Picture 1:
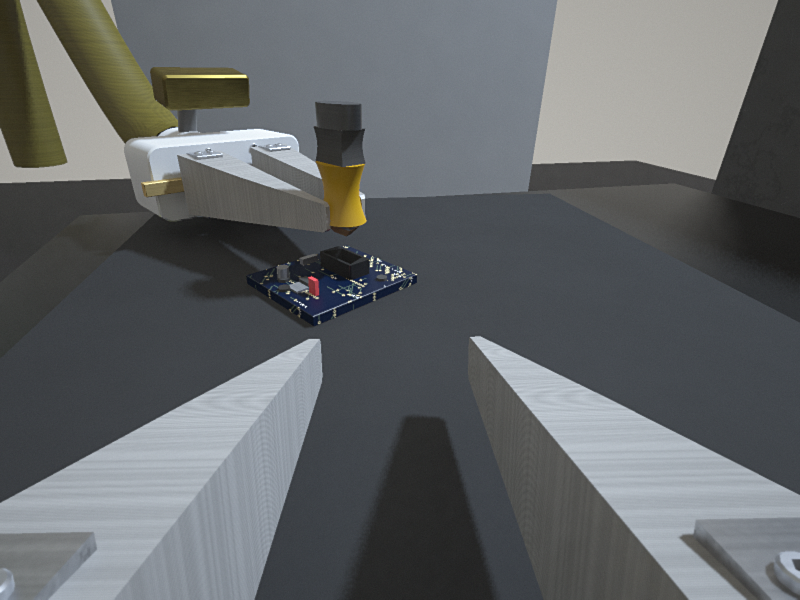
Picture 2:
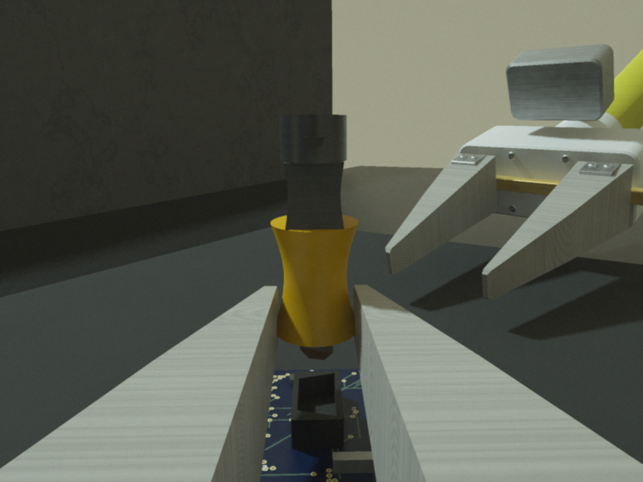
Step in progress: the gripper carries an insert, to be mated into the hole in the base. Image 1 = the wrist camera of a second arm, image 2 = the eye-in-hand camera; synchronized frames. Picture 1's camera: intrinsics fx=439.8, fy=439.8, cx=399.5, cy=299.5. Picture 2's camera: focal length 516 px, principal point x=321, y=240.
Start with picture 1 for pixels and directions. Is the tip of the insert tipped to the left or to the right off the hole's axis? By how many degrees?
0 degrees
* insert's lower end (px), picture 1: x=343, y=233
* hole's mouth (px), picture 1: x=344, y=255
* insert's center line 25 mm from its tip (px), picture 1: x=341, y=189
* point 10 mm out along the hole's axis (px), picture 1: x=343, y=239
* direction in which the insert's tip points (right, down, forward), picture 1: [-0.02, 0.89, 0.46]
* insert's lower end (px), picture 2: x=316, y=352
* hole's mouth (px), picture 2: x=316, y=393
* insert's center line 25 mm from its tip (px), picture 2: x=315, y=271
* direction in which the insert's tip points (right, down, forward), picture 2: [0.01, 0.98, 0.22]
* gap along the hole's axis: 13.4 mm
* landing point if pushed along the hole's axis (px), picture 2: x=316, y=393
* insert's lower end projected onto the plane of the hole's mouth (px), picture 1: x=344, y=255
